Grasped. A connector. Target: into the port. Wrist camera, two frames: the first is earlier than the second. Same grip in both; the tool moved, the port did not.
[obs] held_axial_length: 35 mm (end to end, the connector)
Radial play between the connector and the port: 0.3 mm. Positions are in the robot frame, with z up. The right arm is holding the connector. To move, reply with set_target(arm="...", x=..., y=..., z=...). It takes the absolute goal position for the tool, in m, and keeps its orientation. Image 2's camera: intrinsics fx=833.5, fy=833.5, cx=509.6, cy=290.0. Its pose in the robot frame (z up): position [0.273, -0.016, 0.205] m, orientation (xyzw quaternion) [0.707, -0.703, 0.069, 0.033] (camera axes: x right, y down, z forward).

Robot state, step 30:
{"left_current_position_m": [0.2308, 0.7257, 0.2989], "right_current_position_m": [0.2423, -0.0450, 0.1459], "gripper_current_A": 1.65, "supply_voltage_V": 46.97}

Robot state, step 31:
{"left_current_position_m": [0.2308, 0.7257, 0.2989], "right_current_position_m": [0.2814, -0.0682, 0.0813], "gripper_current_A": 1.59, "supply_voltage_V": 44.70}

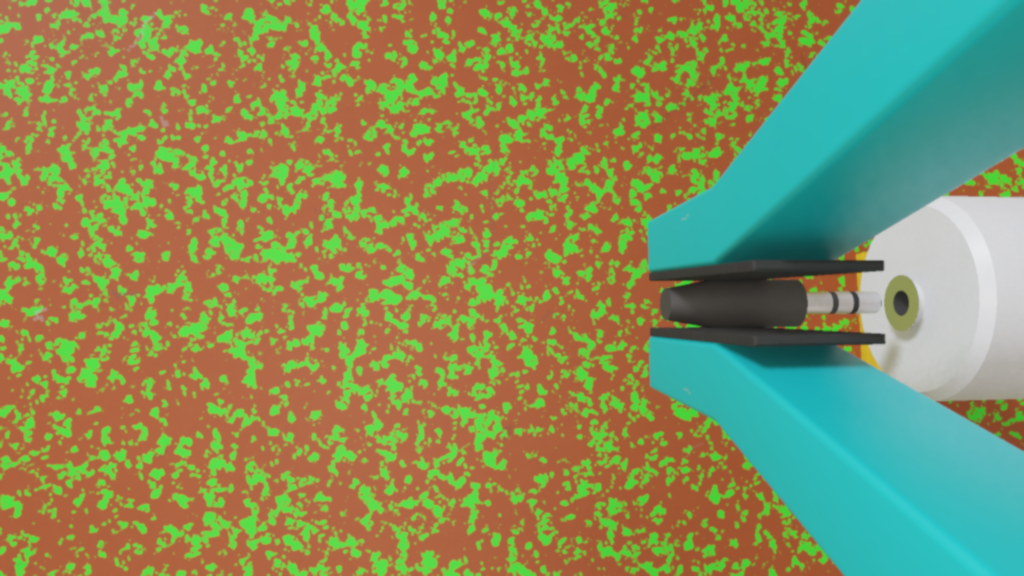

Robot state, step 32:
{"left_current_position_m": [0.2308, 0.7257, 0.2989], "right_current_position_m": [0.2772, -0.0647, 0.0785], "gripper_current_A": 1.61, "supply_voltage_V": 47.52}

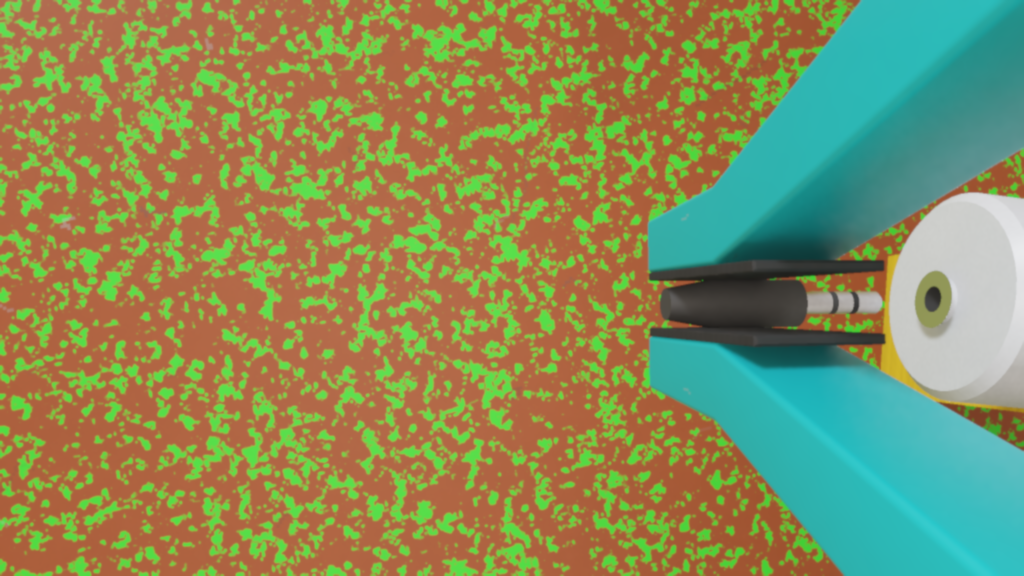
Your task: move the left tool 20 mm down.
set_target(arm="left", x=0.2308, y=0.7257, z=0.2789)
